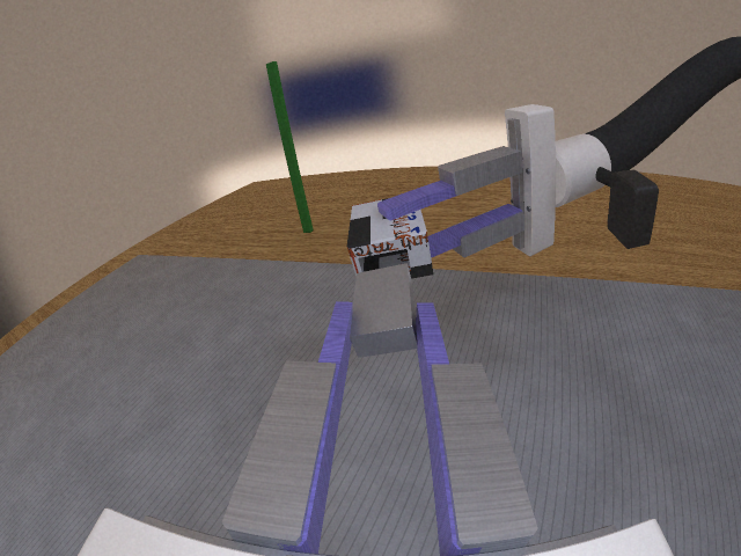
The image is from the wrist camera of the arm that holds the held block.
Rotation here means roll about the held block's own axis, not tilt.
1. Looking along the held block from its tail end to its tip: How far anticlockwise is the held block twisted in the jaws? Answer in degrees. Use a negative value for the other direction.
14
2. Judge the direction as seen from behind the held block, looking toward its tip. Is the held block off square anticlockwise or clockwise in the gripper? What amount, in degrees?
14° anticlockwise
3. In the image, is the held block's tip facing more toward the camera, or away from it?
Away
